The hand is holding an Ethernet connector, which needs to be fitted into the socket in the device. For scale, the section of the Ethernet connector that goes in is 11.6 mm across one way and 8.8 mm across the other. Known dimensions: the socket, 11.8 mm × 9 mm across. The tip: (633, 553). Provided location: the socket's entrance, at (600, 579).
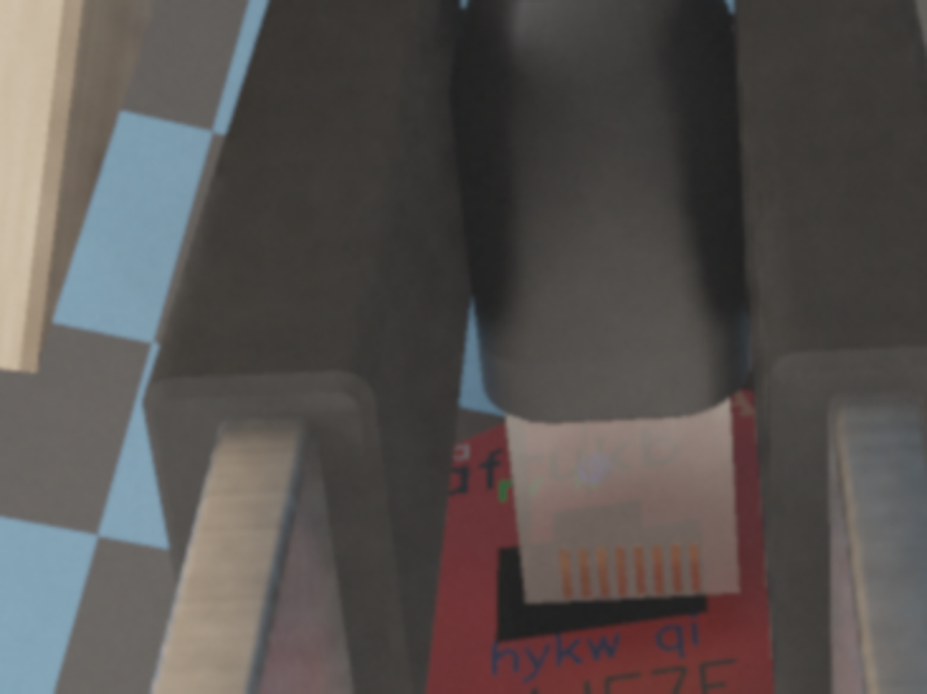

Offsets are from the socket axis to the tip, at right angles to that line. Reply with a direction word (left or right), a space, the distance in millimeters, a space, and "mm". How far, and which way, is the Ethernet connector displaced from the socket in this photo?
right 2.1 mm
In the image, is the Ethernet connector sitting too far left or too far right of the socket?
Right
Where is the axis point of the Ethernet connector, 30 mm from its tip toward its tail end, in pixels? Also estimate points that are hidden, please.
(598, 106)
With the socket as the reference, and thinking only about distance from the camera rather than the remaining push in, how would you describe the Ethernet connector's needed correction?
Further from the camera
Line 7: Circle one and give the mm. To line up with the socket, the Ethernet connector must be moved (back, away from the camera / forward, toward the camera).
Back, away from the camera, 0.7 mm
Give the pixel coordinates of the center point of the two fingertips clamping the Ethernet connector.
(602, 59)
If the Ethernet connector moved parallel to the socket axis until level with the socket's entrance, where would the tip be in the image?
(637, 580)
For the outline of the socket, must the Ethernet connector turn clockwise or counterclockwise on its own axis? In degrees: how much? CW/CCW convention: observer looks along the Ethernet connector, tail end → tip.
counterclockwise, 3°
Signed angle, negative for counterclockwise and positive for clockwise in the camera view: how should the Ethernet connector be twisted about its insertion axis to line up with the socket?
-3°
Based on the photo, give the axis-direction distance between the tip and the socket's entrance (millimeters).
2.0 mm
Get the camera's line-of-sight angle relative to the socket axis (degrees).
44°
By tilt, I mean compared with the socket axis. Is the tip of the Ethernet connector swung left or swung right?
It's swung left.
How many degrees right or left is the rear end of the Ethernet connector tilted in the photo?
4° right.
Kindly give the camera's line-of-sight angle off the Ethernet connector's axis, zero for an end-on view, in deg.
44°
